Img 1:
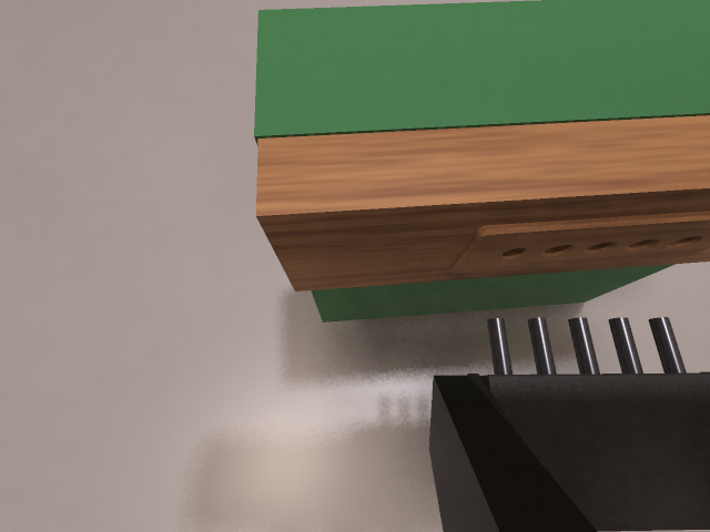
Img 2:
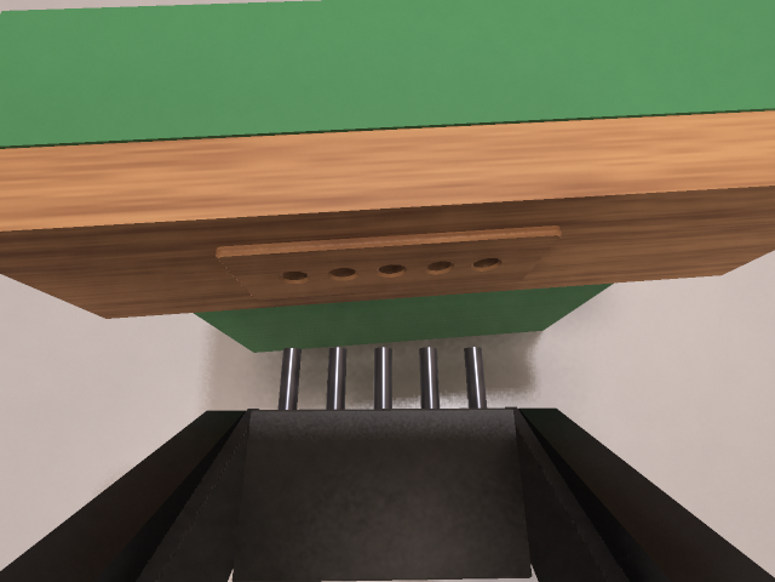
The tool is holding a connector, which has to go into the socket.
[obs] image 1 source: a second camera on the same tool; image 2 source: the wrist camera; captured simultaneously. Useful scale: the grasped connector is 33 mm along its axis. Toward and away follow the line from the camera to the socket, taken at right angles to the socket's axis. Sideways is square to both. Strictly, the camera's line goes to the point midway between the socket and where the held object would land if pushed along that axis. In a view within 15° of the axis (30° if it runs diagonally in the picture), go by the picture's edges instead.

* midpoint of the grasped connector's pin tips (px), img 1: [577, 319]
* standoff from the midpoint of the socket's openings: 11.0 mm
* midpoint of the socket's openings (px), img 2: [391, 271]
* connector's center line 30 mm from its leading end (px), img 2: [383, 547]
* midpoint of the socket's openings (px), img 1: [600, 248]

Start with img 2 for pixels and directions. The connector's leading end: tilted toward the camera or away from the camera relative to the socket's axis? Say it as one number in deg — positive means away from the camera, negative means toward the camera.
-1
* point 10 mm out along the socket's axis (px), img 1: [619, 301]

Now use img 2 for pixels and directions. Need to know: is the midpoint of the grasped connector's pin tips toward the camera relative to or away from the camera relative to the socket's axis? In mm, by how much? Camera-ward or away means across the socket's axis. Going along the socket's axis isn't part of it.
away, 8.8 mm

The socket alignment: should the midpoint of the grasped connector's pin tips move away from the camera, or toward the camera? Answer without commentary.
toward
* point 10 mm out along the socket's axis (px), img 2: [396, 329]

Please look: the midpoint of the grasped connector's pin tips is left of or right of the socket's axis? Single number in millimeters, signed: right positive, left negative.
-2.5
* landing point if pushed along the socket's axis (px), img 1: [560, 266]
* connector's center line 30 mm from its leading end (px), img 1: [619, 500]

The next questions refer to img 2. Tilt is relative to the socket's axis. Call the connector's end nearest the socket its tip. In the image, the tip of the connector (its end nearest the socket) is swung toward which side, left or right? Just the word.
right

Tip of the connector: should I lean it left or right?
Left.
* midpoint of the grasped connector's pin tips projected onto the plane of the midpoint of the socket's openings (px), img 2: [378, 291]
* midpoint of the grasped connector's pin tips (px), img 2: [383, 349]
